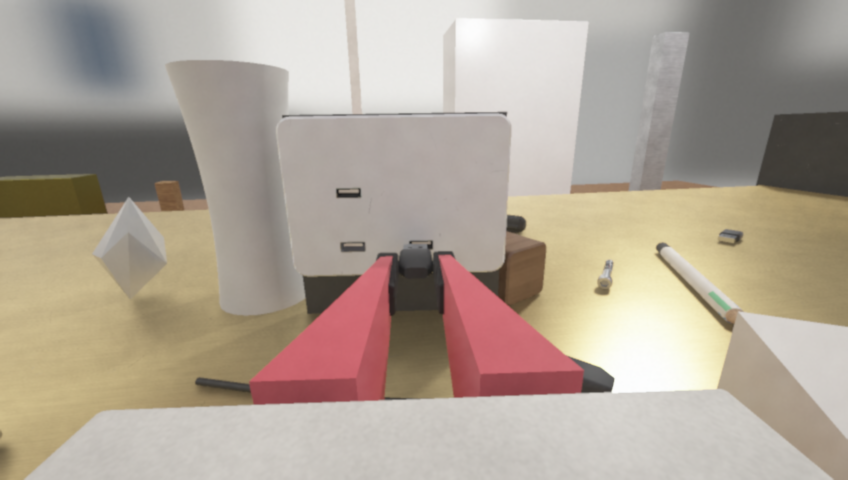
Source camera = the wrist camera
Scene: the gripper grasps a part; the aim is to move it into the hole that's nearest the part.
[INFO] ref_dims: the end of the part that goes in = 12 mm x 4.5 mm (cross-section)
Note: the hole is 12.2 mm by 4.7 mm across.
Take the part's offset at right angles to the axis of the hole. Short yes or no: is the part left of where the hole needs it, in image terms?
Yes
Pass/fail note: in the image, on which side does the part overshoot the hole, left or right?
Left
